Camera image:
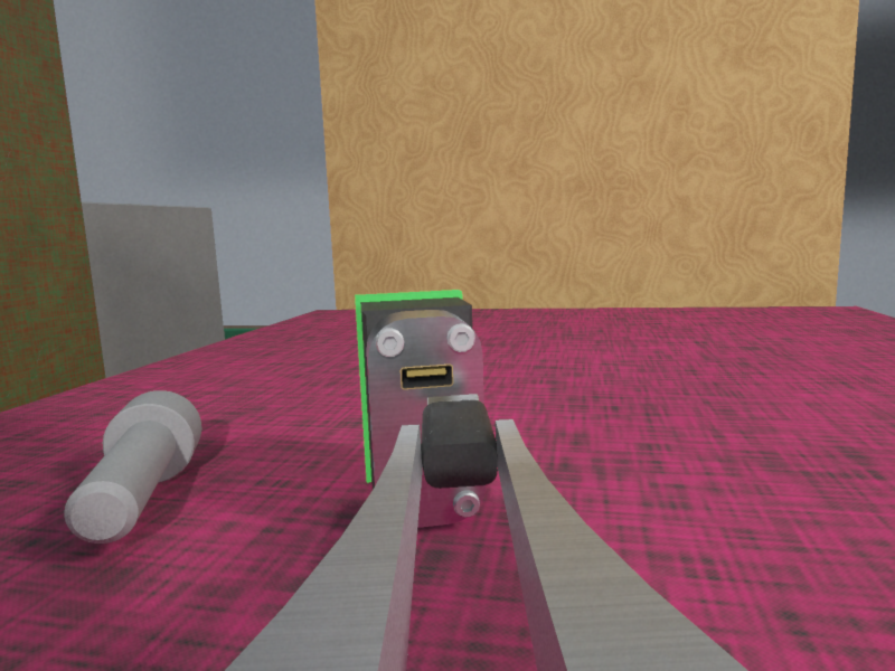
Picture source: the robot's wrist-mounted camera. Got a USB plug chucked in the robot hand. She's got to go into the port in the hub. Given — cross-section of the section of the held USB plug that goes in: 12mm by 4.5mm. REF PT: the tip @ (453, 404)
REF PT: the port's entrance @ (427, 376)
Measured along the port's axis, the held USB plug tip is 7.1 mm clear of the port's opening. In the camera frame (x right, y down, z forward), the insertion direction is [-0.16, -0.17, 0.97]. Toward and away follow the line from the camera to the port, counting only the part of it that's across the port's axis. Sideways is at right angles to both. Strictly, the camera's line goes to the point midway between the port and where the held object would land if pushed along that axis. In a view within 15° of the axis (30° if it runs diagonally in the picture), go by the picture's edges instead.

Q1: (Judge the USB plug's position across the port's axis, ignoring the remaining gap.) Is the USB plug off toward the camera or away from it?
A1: away
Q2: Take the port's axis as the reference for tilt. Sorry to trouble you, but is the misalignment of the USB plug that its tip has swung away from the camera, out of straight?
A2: Yes
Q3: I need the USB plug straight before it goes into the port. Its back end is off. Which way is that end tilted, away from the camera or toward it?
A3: Toward the camera.
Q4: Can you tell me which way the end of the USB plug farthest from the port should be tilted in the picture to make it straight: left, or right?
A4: Right
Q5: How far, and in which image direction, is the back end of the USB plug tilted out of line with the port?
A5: 6.7° to the left
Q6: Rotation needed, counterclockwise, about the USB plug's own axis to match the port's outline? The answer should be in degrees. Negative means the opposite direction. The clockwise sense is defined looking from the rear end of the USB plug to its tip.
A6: -1.3
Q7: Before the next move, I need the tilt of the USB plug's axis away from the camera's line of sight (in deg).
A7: 16.2
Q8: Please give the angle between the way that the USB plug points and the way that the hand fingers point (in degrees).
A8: 1.6
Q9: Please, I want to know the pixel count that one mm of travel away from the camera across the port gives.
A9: 3.9
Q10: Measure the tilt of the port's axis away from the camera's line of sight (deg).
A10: 15.4
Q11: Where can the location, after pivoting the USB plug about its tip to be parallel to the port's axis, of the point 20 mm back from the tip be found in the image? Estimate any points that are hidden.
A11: (469, 431)
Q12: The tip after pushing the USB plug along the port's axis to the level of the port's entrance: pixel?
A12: (448, 396)
